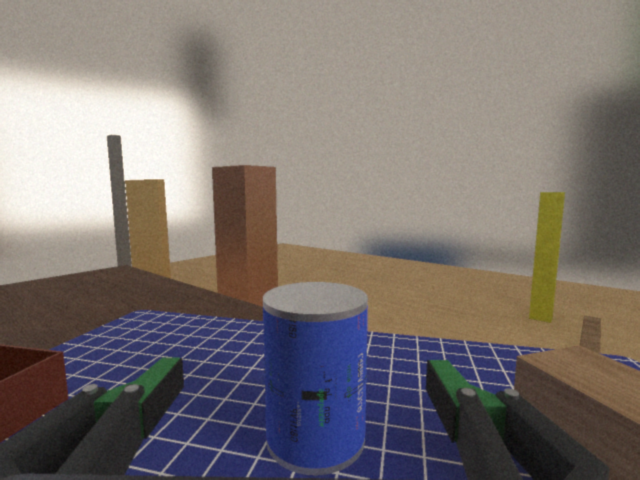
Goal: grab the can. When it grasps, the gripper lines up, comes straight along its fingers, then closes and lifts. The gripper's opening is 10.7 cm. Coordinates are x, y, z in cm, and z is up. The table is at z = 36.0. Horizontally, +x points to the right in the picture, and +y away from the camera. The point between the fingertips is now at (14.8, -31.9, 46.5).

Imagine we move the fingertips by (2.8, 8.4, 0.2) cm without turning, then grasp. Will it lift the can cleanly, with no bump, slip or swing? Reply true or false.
false

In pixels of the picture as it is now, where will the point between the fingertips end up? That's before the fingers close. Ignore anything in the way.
(350, 305)

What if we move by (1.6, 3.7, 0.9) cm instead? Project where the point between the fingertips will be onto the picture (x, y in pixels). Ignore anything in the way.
(337, 321)
